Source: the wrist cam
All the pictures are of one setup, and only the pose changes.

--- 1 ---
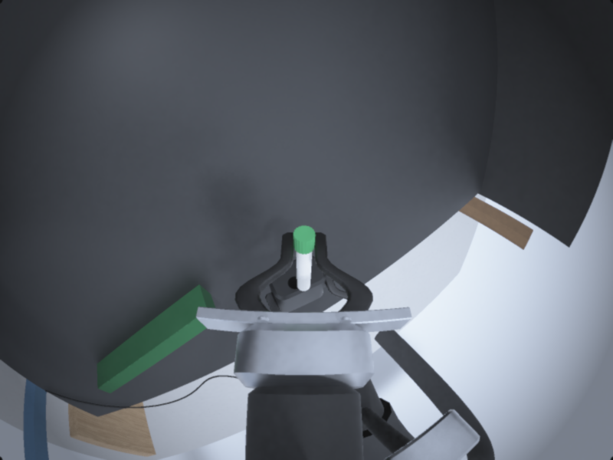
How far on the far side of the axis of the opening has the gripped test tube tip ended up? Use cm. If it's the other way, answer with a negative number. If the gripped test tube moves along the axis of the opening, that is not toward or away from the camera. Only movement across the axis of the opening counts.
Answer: -0.4
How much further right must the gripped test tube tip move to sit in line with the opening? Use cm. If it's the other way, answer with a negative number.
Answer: -0.6
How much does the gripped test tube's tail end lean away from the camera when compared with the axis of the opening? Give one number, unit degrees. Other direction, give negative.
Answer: 4
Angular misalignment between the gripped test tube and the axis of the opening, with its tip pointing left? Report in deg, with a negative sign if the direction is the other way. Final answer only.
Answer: 1
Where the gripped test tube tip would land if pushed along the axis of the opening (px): [303, 286]

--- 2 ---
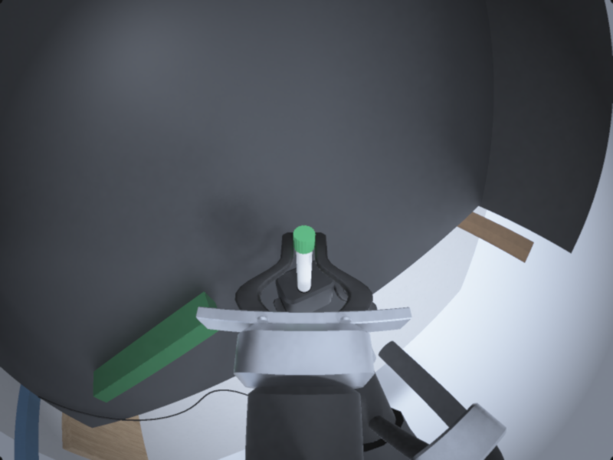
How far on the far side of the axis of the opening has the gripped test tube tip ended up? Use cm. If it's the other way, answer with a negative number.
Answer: 0.0
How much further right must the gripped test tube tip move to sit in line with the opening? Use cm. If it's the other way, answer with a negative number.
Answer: 0.0
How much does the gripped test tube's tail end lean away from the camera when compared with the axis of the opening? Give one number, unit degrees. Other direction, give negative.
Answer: 0
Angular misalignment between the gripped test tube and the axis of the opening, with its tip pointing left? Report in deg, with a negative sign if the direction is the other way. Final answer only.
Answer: 0
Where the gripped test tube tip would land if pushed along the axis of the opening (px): [304, 286]

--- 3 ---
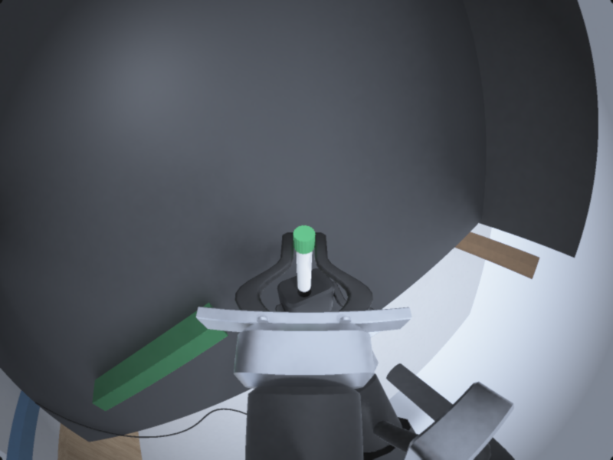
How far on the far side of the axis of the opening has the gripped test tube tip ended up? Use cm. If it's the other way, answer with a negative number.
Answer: -0.2
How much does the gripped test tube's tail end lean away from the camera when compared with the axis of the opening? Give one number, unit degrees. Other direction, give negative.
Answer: -8
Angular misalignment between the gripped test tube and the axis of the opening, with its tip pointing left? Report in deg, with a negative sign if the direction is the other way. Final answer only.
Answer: 1
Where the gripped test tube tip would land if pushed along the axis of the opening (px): [304, 293]

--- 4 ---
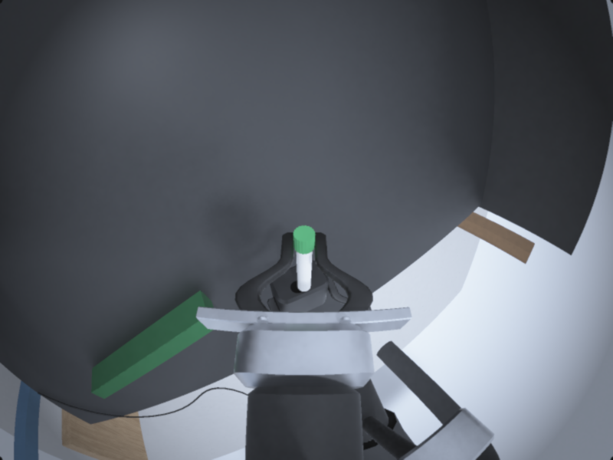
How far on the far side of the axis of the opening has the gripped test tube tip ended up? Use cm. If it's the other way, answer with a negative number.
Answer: 0.0
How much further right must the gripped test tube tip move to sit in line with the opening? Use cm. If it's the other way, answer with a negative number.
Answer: -0.5
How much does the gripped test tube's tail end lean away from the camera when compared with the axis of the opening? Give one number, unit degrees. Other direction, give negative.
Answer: 0
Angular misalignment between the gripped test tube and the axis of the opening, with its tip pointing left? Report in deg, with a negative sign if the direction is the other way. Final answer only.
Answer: 0
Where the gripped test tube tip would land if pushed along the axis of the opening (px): [304, 287]
